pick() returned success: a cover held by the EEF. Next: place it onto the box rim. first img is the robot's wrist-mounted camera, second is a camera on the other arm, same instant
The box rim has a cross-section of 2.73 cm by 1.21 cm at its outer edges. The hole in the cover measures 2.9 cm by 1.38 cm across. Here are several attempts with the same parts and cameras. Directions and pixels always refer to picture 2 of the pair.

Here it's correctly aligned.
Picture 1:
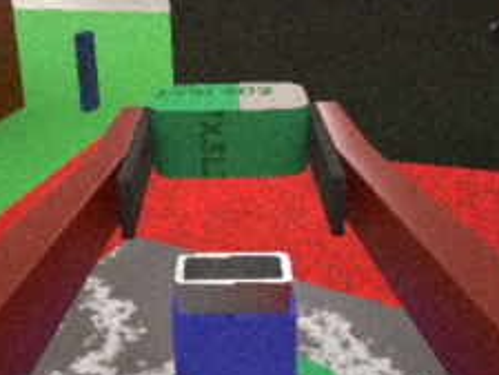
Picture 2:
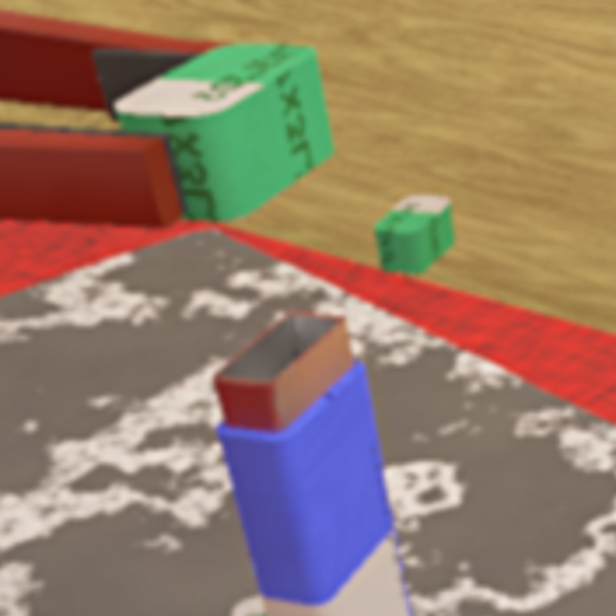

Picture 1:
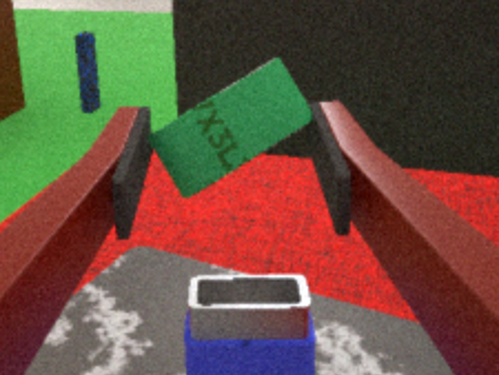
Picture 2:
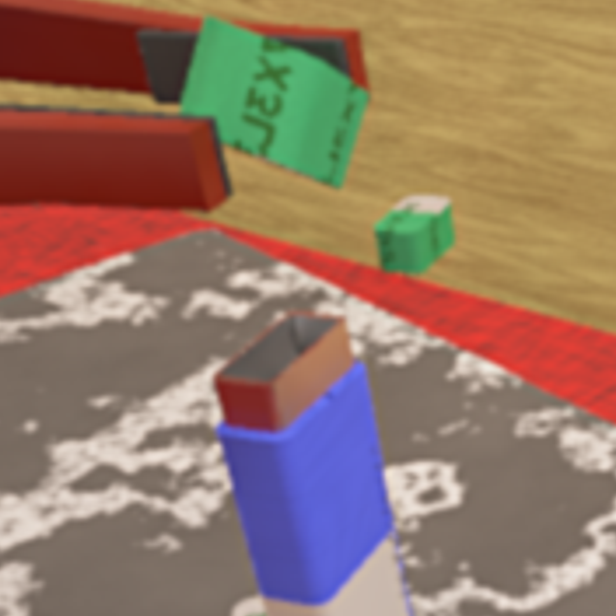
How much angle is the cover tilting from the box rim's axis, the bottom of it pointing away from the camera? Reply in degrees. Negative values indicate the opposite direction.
-17

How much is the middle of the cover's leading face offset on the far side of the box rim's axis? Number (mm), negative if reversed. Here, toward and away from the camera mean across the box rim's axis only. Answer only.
-3.2

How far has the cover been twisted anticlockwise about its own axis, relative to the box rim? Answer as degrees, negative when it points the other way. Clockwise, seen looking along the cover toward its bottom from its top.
12

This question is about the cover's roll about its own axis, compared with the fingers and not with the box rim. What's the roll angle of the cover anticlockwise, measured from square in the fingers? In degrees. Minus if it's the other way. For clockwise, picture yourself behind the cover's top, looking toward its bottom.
7
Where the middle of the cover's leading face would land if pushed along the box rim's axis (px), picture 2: [304, 350]
